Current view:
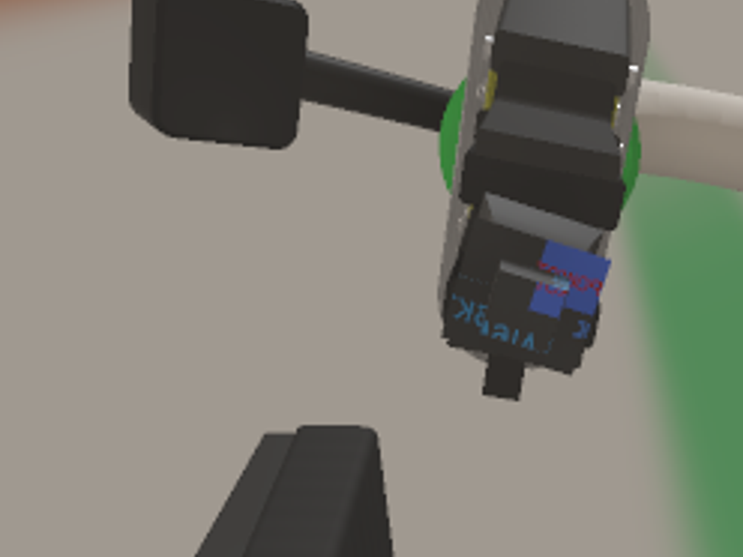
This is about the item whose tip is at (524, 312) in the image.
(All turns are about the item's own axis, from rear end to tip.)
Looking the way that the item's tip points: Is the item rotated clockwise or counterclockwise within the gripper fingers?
Counterclockwise
